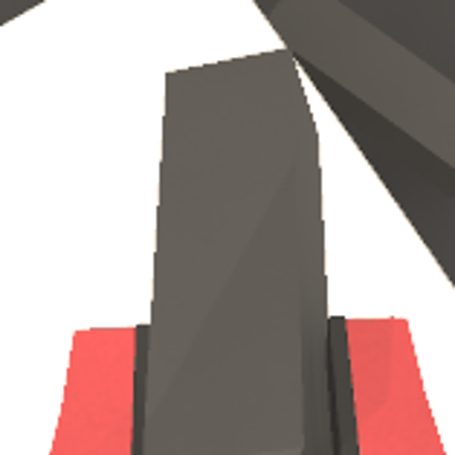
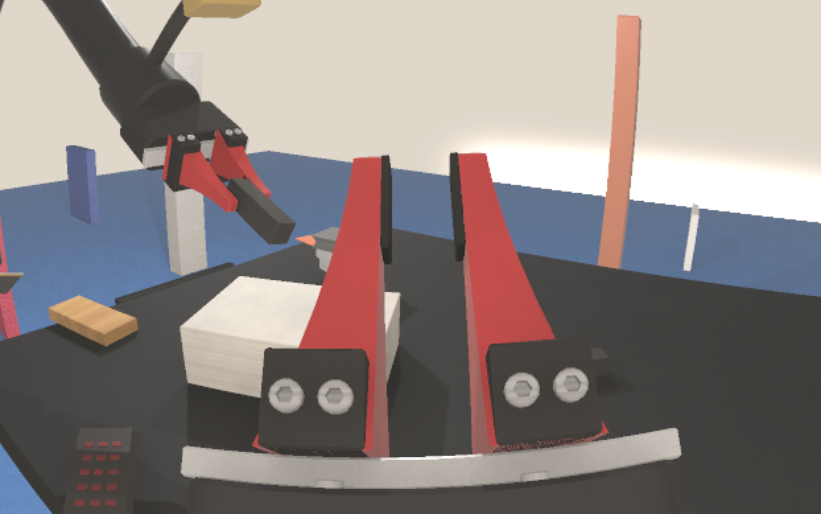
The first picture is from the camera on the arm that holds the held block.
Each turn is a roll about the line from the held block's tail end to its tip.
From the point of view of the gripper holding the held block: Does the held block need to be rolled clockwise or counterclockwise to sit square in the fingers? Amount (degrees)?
clockwise, 14.2°

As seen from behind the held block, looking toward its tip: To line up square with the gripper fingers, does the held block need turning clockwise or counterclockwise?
clockwise

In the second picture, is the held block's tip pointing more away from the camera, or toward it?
toward

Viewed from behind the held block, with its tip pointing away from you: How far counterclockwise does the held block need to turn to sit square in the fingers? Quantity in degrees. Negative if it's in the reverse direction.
-14.2
